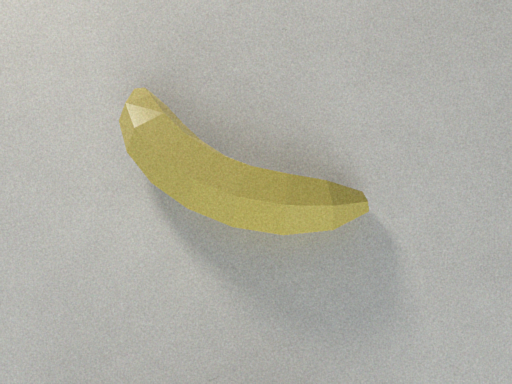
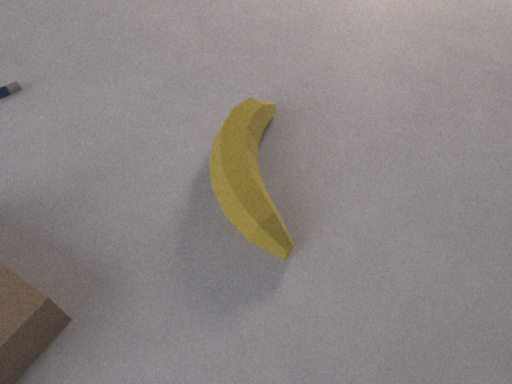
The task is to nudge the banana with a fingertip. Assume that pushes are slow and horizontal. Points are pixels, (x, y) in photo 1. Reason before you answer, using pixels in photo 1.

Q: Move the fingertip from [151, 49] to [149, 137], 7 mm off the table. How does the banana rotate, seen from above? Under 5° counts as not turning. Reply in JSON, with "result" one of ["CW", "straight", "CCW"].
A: Center of mass: [216, 171]
Looking along the push, its line passes 34 mm right of the center of mass.
Pushing on the right turns it counterclockwise.
Answer: {"result": "CCW"}
